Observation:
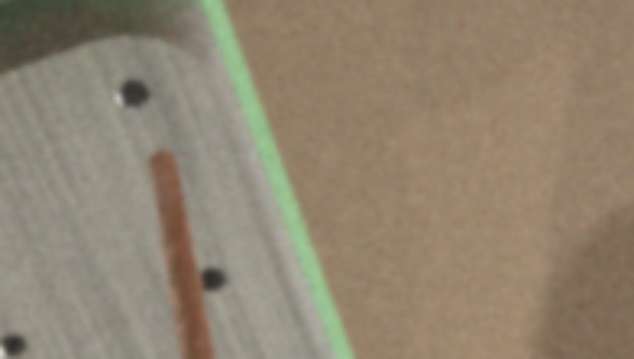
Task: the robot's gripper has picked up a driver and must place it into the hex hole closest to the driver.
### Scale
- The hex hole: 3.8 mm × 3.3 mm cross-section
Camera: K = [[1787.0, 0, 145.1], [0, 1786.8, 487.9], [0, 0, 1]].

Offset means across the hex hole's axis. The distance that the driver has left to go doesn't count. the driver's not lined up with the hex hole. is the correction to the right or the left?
to the left
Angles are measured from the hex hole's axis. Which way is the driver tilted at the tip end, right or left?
Left
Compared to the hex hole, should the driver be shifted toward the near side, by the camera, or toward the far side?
Toward the near side, 1.7 mm.
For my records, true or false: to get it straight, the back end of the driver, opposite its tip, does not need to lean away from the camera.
True
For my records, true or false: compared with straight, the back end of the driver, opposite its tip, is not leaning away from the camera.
False
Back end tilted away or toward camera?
away
